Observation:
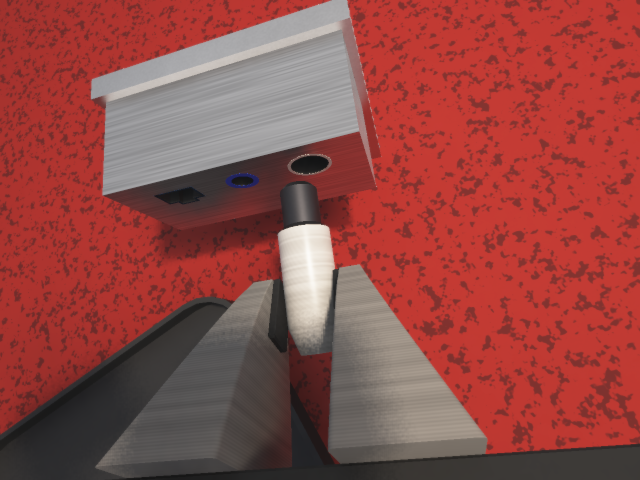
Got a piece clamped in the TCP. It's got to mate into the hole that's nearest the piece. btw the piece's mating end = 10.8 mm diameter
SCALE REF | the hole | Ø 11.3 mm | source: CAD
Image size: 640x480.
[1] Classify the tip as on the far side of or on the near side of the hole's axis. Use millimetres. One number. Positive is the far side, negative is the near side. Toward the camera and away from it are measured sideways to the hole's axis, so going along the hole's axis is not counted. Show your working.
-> Tip at (297, 186), hole at (309, 165)
Gap along the axis ≈ 6.1 mm
Pushed straight in, it lands at (295, 167)
Its miss has a component of 0.5 px to the far side
Scale that way ≈ 1.59 px/mm
Offset = 0.5 / 1.59 = 0.3 mm
So: 0.3

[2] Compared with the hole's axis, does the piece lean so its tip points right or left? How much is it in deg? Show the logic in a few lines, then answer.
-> Tip at (297, 186)
30 mm back along its center line: (310, 288)
If it were straight, that would be at (309, 288)
The difference has a component of 1.0 px right
At about 3.7 px/mm, that's 1.0 / 3.7 = 0.3 mm
Its rear end leans asin(0.3 / 30) = 1° that way, so its tip points left
So: left, 1 degree

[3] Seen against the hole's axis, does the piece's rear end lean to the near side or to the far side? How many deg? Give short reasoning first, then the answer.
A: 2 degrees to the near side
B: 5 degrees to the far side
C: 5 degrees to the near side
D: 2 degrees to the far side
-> If it were straight, the piece would be seen about 66° from end-on
It's seen about 68° from end-on
Its rear end leans 68 - 66 = 2° to the far side, so its tip points to the near side
So: D

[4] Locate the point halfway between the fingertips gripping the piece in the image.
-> (310, 282)

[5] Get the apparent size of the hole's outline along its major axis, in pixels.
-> 38 px

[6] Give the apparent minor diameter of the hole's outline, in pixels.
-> 18 px

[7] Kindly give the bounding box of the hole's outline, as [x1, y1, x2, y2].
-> [290, 155, 328, 173]

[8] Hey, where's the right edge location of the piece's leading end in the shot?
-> (310, 184)

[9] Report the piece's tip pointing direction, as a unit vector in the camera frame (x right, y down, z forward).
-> [-0.13, -0.96, 0.24]

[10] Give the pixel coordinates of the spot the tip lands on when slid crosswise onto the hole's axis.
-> (312, 183)
